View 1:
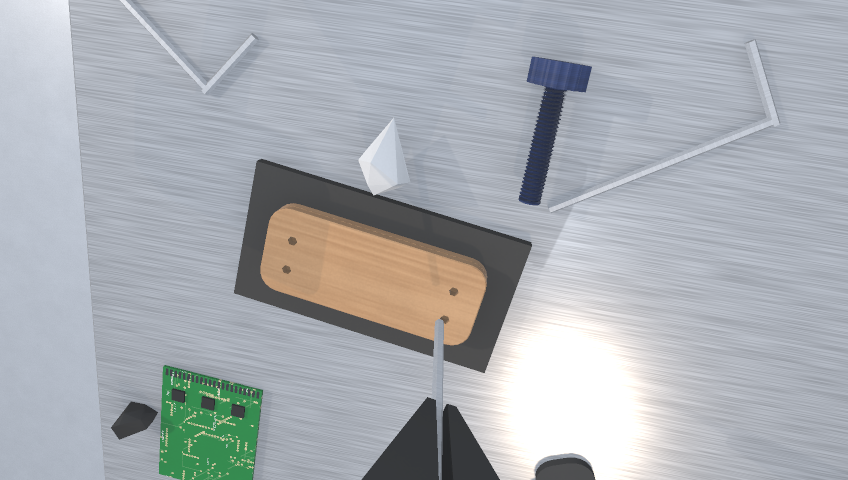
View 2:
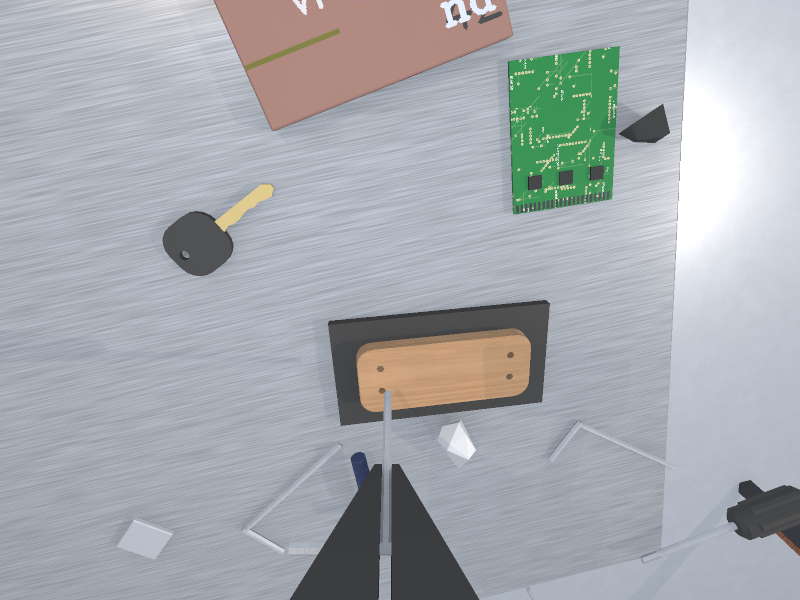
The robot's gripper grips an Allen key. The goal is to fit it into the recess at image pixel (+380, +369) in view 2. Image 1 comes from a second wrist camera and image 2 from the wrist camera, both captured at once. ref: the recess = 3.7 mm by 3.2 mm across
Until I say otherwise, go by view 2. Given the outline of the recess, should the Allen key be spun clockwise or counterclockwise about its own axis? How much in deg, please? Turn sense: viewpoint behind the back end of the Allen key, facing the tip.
Unclear from this view: probably between 8 degrees clockwise and 22 degrees counterclockwise. I'd look again from closer, or from another side.
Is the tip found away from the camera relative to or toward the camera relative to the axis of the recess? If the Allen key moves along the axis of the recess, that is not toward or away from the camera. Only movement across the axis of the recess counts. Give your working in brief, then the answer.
View 2: tip at [387, 392], recess at [380, 369]
View 1: tip at [439, 322], recess at [444, 319]
Let g be the gap along the axis, d the offset away from view 2's camera, and s the offset to the right in view 2
s ≈ 1.7 mm
In view 2 it looks 10.8 mm out along the axis: 0.51 g + 0.86 d - 0.01 s = 10.8
In view 1 it looks 1.5 mm out along the axis: 0.47 g - 0.88 d - 0.02 s = 1.5
Solving: g = 12.7 mm, d = 5.0 mm
Final answer: away
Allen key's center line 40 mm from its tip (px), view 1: [437, 392]
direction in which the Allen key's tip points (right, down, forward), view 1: [0.04, -0.35, 0.94]
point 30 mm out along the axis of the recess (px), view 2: [386, 407]
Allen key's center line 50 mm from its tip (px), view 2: [386, 477]
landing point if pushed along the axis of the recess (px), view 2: [385, 377]
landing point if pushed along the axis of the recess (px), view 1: [443, 306]
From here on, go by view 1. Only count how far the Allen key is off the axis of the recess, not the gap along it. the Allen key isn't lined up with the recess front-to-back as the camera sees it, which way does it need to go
back, away from the camera
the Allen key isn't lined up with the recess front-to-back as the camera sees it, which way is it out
forward, toward the camera
